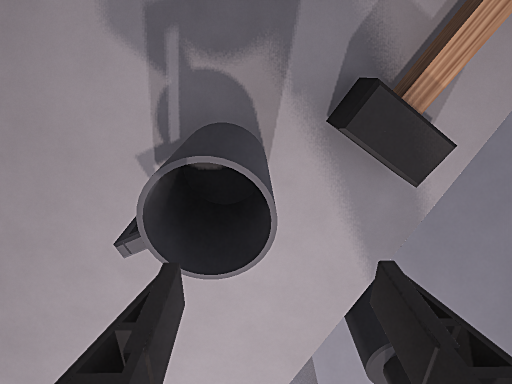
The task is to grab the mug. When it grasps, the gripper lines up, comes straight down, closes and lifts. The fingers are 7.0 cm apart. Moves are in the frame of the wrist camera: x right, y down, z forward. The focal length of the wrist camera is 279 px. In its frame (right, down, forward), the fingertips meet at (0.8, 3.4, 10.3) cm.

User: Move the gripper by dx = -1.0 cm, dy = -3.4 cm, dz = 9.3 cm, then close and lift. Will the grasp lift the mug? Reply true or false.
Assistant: true

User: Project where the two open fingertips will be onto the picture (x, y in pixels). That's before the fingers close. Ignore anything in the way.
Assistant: (203, 191) and (302, 190)

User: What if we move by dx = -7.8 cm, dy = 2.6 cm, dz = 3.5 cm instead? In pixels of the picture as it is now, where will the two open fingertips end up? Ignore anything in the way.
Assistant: (41, 314) and (185, 312)

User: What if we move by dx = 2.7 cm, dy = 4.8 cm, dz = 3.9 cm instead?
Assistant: (257, 354) and (394, 352)
